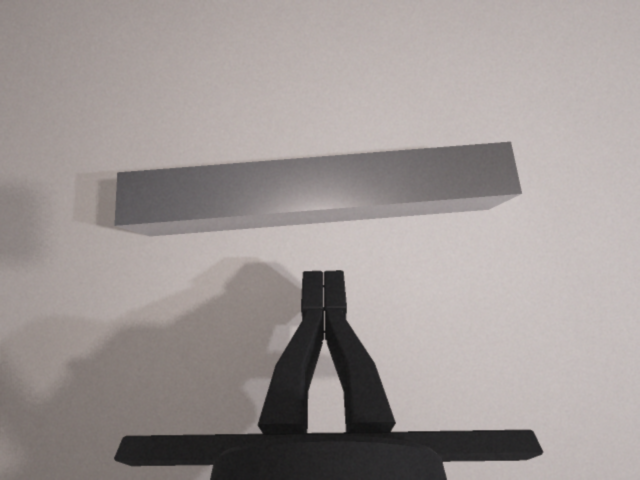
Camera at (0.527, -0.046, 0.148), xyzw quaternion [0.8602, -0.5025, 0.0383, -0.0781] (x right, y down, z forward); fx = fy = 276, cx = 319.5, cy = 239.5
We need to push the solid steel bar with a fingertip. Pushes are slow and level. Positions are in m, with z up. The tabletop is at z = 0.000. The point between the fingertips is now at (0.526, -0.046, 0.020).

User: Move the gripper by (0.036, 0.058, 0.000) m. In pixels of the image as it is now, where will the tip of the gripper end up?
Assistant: (256, 166)

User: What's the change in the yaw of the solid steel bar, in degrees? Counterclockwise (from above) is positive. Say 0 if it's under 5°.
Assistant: -18
